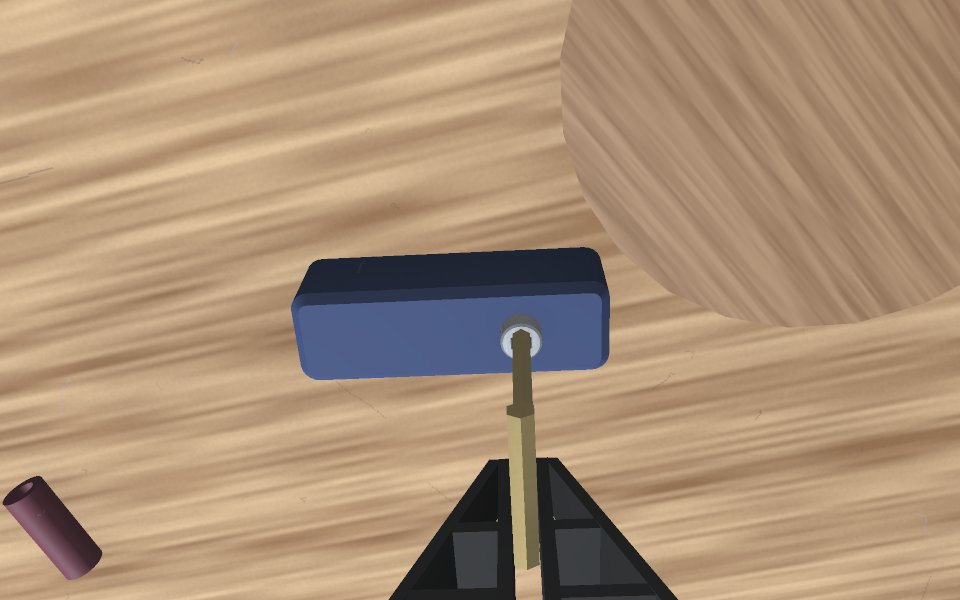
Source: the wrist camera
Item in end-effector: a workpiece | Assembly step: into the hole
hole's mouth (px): (521, 343)
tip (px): (521, 337)
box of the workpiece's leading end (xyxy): [512, 328, 529, 345]
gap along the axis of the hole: 2 mm
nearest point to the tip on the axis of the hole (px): (521, 349)
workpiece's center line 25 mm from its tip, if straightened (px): (525, 416)
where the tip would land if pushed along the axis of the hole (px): (521, 330)
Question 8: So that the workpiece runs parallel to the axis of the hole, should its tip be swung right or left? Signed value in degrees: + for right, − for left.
-1
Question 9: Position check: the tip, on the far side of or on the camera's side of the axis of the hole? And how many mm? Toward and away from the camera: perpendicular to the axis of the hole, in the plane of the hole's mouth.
3 mm to the camera's side
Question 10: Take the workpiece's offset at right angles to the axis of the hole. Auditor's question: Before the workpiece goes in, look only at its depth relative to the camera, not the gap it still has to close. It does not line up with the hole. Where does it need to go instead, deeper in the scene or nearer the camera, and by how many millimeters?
Deeper in the scene, 3 mm
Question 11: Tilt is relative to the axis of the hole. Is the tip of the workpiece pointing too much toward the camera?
No
